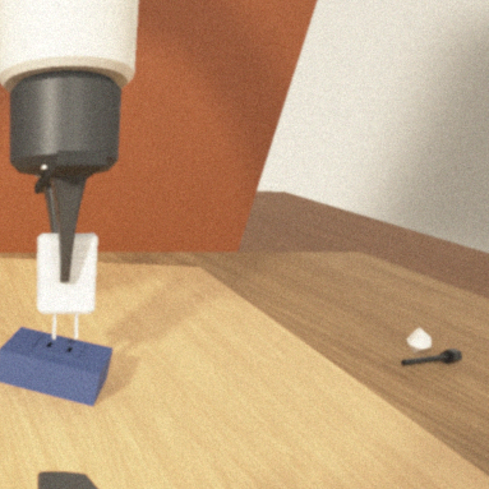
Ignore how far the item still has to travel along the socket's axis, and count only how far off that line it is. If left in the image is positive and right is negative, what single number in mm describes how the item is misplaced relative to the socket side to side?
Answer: -2.1 mm

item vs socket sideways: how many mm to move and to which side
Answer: 2.1 mm, left

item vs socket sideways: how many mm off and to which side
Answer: 2.1 mm, right

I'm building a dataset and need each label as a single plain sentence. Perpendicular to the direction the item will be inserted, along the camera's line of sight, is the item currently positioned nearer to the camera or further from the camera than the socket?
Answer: It is positioned nearer to the camera.

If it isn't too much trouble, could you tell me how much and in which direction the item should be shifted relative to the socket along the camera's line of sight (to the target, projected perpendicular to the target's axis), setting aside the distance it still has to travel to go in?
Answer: 6.1 mm away from the camera

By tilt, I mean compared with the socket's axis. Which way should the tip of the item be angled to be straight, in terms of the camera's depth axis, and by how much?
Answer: Away from the camera, 14°

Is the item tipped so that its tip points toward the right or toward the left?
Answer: Its tip points toward the right.

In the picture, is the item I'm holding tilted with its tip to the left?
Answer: No
